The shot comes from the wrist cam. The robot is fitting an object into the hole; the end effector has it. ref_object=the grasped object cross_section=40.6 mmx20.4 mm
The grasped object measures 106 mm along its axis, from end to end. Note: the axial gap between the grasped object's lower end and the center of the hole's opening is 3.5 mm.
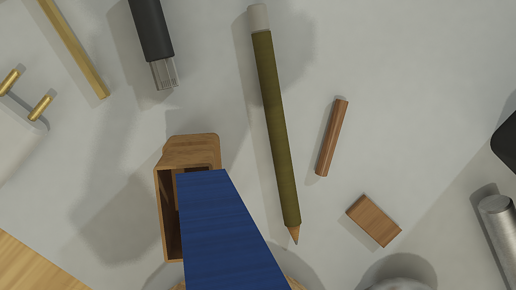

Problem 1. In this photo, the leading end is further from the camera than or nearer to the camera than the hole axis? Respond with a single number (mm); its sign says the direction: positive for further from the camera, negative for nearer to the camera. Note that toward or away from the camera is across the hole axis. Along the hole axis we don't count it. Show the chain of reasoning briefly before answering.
Leading end at (203, 216), hole at (187, 214)
Gap along the axis ≈ 3.5 mm
Pushed straight in, it lands at (204, 213)
Its miss has a component of 3.8 px nearer to the camera
Scale that way ≈ 2.14 px/mm
Offset = 3.8 / 2.14 = 1.8 mm
So: -1.8

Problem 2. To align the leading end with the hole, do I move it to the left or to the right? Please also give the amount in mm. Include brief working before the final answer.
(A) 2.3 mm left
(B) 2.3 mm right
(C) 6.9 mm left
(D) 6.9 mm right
Leading end at (203, 216), hole at (187, 214)
Gap along the axis ≈ 3.5 mm
Pushed straight in, it lands at (204, 213)
Its miss has a component of 16.0 px to the right
Scale that way ≈ 2.32 px/mm
Offset = 16.0 / 2.32 = 6.9 mm
So: C

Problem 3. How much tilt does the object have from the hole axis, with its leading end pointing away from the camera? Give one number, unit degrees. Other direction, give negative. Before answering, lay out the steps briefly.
Leading end at (203, 216)
50 mm back along its center line: (220, 283)
If it were straight, that would be at (193, 287)
The difference has a component of 6.0 px nearer to the camera
At about 3.01 px/mm, that's 6.0 / 3.01 = 2.0 mm
Its back end leans asin(2.0 / 50) = 2° that way, so its leading end points further from the camera
So: 2

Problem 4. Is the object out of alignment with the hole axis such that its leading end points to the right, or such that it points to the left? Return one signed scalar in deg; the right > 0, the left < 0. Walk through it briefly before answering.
Leading end at (203, 216)
50 mm back along its center line: (220, 283)
If it were straight, that would be at (193, 287)
The difference has a component of 25.5 px to the right
At about 3.37 px/mm, that's 25.5 / 3.37 = 7.6 mm
Its back end leans asin(7.6 / 50) = 9° that way, so its leading end points to the left
So: -9

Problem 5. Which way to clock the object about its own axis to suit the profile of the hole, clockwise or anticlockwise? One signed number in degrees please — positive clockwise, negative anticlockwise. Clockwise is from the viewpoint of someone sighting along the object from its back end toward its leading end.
-1

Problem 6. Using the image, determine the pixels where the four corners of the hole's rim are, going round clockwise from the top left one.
(156, 170), (208, 166), (216, 255), (167, 260)

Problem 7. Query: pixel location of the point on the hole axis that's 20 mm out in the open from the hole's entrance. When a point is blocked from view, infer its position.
(182, 235)
